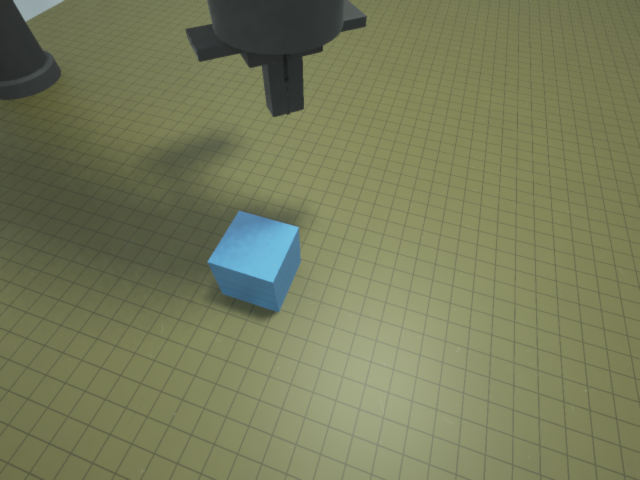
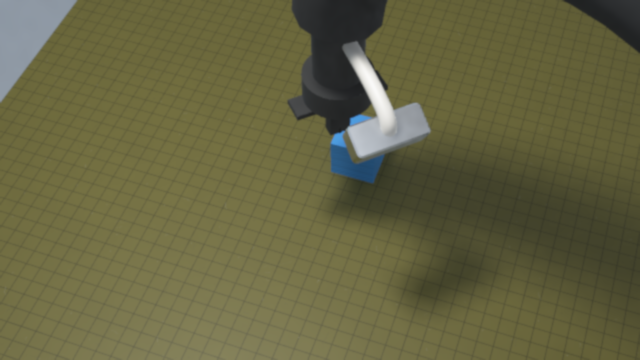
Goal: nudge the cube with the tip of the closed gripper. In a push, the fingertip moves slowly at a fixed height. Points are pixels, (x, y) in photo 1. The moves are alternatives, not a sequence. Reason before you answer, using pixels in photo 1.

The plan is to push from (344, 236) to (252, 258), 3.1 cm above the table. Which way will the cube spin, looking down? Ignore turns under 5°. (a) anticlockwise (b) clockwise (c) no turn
Center of mass: (259, 261)
Looking along the push, its line passes 0.1 cm right of the center of mass.
The fingertip meets that side 35° from head-on, so it slides along it, and the force ends up right of the center of mass.
That turns it counterclockwise.
Answer: a

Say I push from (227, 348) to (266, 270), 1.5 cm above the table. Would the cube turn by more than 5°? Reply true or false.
Center of mass: (259, 261)
Looking along the push, its line passes 0.5 cm right of the center of mass.
Pushing on the right turns it counterclockwise.
Answer: true

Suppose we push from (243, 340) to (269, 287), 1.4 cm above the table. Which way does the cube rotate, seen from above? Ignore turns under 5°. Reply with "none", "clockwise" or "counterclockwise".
Center of mass: (259, 261)
Looking along the push, its line passes 1.3 cm right of the center of mass.
Pushing on the right turns it counterclockwise.
Answer: counterclockwise
